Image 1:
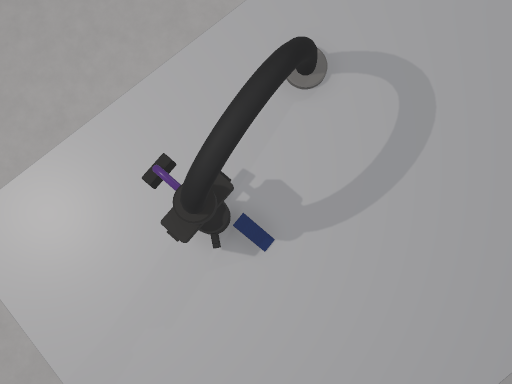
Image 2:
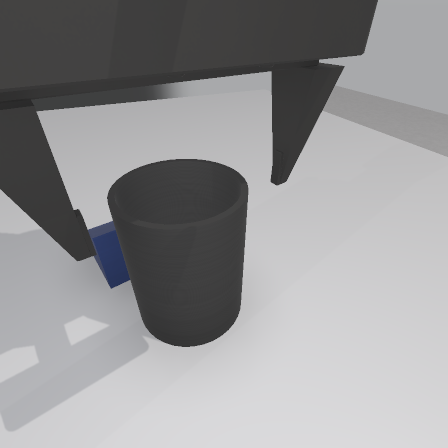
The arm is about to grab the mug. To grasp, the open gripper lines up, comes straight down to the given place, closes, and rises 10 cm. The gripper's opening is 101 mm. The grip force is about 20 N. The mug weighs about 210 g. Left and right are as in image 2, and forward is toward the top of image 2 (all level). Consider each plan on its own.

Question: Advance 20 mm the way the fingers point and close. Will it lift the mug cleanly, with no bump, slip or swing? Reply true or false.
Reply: true

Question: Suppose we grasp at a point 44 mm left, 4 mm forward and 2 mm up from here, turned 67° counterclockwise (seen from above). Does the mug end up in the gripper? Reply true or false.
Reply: false

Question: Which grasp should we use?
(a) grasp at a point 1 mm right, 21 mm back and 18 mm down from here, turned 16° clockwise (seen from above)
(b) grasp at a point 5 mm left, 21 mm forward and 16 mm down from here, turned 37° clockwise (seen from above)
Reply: (b)

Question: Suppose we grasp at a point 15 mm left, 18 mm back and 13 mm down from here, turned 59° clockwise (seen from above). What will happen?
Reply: It slips out as the fingers close.

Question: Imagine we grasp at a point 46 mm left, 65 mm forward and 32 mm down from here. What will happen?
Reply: The fingers miss it, and close on air.

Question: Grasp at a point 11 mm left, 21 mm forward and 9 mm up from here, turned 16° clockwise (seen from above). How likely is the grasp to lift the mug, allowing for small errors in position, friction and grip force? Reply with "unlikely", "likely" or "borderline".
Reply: unlikely
